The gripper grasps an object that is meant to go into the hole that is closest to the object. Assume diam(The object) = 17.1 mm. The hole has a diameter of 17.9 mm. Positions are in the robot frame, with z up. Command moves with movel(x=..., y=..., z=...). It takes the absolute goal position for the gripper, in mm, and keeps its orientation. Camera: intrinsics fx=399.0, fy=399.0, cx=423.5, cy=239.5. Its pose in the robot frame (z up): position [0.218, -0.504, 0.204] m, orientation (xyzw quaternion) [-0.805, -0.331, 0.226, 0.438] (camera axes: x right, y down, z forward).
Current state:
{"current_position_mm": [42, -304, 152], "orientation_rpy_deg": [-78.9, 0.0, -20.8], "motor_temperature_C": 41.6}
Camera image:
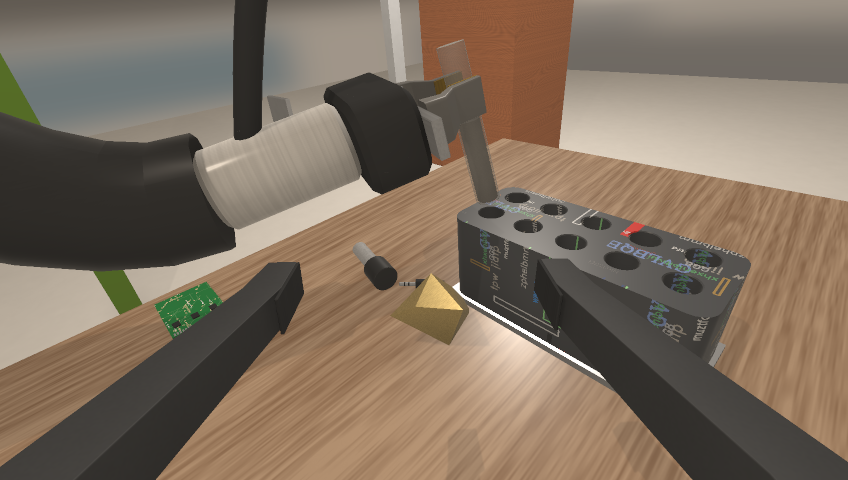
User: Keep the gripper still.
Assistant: movel(x=42, y=-304, z=152)
